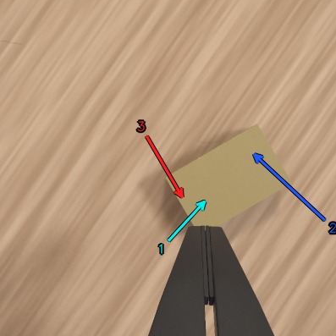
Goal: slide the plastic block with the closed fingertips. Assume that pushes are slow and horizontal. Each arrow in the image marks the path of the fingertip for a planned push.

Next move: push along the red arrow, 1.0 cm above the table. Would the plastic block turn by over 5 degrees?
Yes
